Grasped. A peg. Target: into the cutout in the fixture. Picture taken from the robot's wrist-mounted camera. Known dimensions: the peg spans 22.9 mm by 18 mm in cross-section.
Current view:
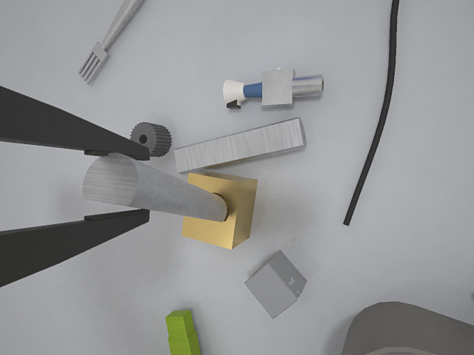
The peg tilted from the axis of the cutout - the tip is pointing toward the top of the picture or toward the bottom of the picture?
Down

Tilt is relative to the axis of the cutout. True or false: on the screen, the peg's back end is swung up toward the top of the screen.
True

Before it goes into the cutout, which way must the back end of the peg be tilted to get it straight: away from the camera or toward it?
The back end must be tilted 11° away from the camera.

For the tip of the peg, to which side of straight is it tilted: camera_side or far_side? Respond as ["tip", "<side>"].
["tip", "far_side"]

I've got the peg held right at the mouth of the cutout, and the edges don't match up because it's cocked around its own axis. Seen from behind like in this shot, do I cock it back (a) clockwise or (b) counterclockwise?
a

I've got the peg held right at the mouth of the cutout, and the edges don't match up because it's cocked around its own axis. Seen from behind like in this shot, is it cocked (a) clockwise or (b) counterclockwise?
b

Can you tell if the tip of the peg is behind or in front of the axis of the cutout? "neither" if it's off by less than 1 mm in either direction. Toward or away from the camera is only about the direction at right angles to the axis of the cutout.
In front

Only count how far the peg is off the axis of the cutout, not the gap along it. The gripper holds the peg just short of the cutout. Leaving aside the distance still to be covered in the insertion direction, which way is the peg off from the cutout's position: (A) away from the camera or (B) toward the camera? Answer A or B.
B
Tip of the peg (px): (211, 210)
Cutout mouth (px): (214, 209)
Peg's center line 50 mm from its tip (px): (178, 202)
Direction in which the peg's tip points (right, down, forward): [0.27, 0.20, 0.94]
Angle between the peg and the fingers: 12°
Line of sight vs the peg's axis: 21°
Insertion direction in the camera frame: [0.39, -0.04, 0.92]
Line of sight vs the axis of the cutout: 28°
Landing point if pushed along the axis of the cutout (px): (216, 208)
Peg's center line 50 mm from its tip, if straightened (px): (167, 224)
